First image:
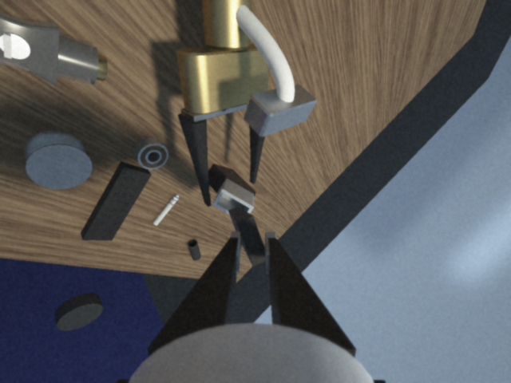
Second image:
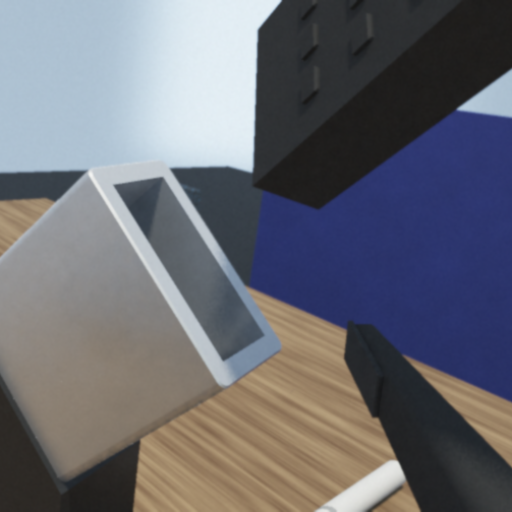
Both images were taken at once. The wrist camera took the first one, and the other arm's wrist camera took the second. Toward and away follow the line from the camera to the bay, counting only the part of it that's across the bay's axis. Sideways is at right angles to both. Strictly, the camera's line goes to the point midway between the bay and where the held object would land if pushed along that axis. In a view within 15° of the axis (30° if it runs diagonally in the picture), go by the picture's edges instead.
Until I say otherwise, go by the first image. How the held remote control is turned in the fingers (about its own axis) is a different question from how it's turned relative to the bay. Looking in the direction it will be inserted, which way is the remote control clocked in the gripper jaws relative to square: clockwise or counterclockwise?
Counterclockwise
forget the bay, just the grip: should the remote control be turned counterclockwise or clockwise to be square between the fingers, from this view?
clockwise
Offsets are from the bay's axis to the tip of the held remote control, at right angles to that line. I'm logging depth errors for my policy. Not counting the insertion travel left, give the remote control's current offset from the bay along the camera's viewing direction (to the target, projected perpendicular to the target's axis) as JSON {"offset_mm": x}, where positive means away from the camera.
{"offset_mm": 6}
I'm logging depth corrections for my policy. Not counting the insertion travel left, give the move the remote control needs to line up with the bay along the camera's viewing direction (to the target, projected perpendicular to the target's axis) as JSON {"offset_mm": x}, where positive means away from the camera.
{"offset_mm": -6}
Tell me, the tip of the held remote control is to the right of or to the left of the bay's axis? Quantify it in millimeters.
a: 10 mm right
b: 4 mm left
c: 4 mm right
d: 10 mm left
a
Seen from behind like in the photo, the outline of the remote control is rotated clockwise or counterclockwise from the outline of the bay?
clockwise
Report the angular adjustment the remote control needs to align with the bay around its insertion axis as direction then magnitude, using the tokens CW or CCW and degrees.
CCW 39
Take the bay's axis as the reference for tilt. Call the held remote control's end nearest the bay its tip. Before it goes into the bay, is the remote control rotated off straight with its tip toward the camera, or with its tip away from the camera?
It's rotated with its tip away from the camera.
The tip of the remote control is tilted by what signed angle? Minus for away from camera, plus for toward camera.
-20°
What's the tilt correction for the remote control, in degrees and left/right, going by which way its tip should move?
6° right
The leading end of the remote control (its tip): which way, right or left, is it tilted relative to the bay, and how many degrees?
Left, 6°
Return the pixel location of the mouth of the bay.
(233, 206)
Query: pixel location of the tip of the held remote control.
(238, 222)
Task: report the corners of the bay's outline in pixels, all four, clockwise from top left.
(223, 193), (249, 208), (242, 218), (216, 204)
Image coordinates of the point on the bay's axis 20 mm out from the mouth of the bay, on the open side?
(231, 212)
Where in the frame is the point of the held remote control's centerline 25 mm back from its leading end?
(240, 224)
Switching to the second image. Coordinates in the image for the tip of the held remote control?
(285, 116)
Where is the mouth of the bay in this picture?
(190, 262)
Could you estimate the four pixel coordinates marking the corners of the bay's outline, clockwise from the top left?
(112, 184), (163, 176), (264, 335), (223, 362)
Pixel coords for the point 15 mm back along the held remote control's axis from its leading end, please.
(337, 66)
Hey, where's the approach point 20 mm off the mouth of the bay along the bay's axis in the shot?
(262, 207)
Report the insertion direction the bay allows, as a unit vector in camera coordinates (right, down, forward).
[-0.65, 0.52, 0.56]
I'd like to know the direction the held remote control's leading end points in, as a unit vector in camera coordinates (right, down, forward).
[-0.42, 0.39, 0.82]
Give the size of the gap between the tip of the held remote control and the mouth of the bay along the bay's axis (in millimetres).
33 mm
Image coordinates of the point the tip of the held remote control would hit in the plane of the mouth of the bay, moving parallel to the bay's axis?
(166, 215)
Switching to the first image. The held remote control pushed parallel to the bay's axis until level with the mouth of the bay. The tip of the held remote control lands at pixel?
(239, 211)
